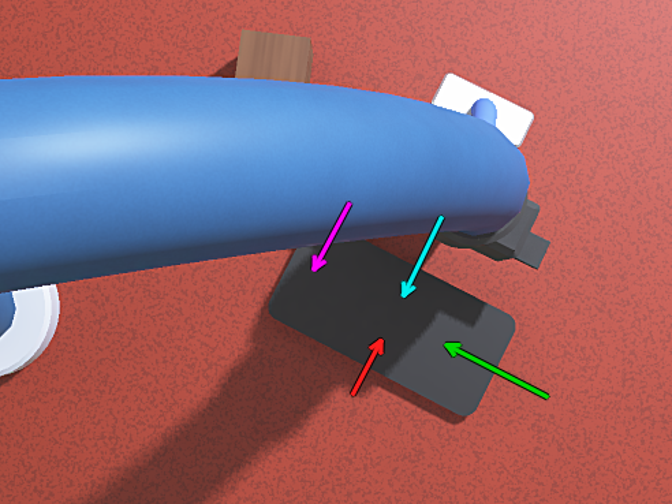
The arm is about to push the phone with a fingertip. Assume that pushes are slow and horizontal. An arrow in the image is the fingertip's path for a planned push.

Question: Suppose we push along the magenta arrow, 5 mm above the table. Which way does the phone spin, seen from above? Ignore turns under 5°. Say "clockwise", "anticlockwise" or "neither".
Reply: anticlockwise
